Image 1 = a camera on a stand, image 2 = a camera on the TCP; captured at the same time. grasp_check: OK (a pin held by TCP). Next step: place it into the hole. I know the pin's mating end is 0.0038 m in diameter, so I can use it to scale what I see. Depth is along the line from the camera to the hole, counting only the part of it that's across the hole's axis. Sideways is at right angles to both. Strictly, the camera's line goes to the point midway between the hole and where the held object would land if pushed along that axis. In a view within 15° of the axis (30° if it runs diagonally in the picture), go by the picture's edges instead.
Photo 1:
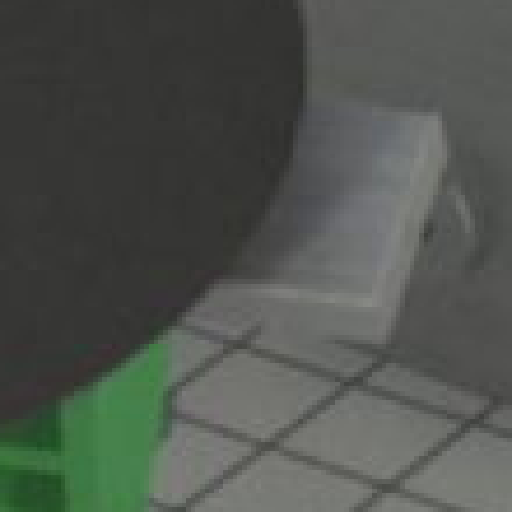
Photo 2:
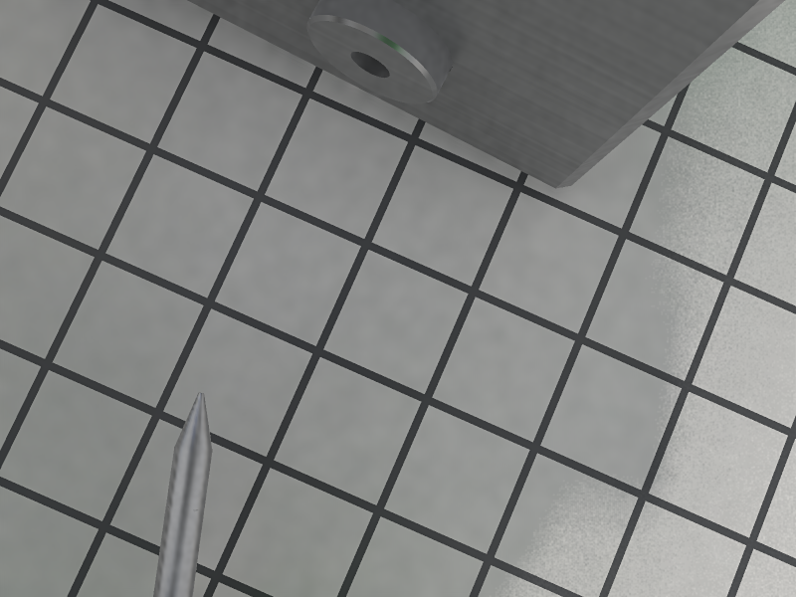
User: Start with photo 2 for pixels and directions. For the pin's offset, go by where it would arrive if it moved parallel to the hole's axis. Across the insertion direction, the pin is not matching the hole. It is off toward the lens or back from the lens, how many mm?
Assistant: Back from the lens, 2 mm.

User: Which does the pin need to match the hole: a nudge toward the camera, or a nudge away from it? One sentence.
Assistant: It needs a nudge toward the camera.
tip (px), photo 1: [175, 394]
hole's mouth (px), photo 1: [413, 222]
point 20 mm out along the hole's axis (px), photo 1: [291, 299]
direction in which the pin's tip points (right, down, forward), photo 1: [0.31, -0.47, 0.83]
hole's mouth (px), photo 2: [370, 64]
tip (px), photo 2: [201, 392]
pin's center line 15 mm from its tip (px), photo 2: [180, 541]
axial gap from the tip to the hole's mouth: 38 mm
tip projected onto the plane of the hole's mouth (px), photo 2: [370, 73]
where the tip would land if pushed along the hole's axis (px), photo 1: [414, 242]

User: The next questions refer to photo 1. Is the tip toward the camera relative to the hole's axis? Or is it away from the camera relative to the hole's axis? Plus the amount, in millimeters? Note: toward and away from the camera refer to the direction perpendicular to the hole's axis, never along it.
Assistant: away, 1 mm
